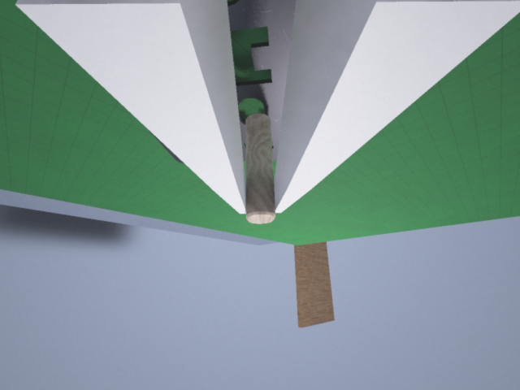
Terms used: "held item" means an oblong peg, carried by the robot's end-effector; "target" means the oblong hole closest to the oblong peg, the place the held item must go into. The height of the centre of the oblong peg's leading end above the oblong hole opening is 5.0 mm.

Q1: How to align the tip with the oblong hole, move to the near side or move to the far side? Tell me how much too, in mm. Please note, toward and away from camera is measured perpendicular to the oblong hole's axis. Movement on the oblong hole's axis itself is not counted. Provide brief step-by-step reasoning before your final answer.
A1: Tip at (258, 124), oblong hole at (252, 113)
Gap along the axis ≈ 5.0 mm
Pushed straight in, it lands at (258, 118)
Its miss has a component of 4.6 px to the far side
Scale that way ≈ 1.05 px/mm
Offset = 4.6 / 1.05 = 4.4 mm
Final answer: 4.4 mm to the near side

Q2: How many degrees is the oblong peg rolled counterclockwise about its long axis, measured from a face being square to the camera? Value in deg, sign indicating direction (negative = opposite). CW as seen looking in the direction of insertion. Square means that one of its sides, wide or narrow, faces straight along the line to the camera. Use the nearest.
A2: -1

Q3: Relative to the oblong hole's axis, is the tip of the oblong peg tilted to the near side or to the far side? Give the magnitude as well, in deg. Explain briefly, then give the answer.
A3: If it were straight, the oblong peg would be seen about 51° from end-on
It's seen about 52° from end-on
Its rear end leans 52 - 51 = 1° to the far side, so its tip points to the near side
Final answer: 1° to the near side

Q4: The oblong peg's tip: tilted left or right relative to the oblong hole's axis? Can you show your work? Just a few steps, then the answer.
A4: Tip at (258, 124)
50 mm back along its center line: (260, 194)
If it were straight, that would be at (257, 194)
The difference has a component of 2.5 px right
At about 1.7 px/mm, that's 2.5 / 1.7 = 1.5 mm
Its rear end leans asin(1.5 / 50) = 2° that way, so its tip points left
Final answer: left

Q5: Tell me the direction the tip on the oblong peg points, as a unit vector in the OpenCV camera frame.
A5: [-0.03, -0.94, 0.34]

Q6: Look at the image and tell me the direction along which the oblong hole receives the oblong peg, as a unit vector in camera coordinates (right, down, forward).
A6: [0.00, -0.93, 0.37]
